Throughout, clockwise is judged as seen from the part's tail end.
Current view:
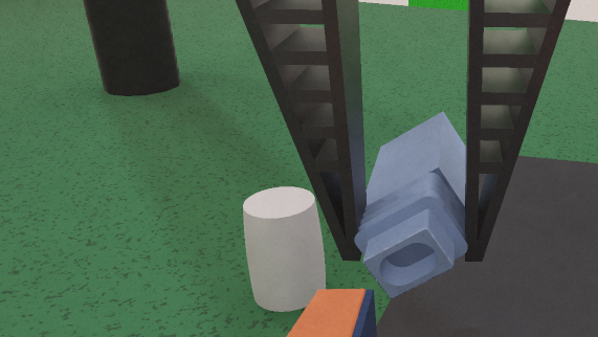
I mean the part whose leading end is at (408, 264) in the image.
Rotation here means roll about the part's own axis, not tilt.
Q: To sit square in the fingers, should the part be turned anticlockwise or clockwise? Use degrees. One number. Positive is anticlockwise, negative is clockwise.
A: 31
